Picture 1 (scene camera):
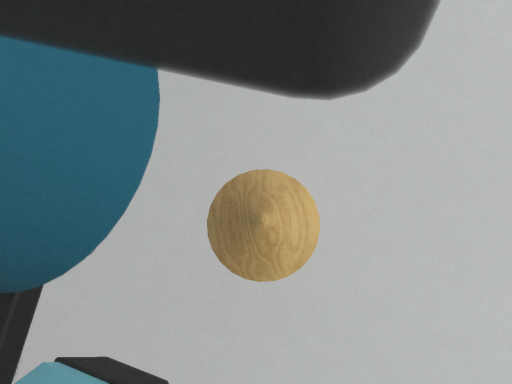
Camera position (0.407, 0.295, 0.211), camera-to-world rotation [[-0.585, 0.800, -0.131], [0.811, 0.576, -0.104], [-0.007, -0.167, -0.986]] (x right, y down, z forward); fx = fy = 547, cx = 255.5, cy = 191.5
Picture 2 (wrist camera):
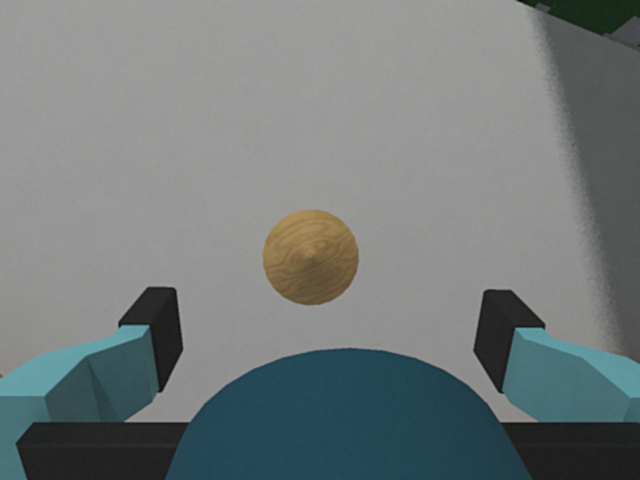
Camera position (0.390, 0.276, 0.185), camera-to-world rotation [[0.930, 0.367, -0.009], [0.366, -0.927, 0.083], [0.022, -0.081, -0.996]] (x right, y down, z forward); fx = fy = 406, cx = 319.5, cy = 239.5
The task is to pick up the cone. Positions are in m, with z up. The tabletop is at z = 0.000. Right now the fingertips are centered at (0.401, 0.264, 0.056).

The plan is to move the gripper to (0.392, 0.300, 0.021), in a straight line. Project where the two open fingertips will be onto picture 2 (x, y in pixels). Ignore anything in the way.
(223, 218) and (451, 220)

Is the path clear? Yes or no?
Yes

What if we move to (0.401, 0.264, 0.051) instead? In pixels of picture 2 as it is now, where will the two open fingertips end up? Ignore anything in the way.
(185, 318) and (470, 319)

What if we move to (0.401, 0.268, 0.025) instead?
(210, 301) and (448, 302)
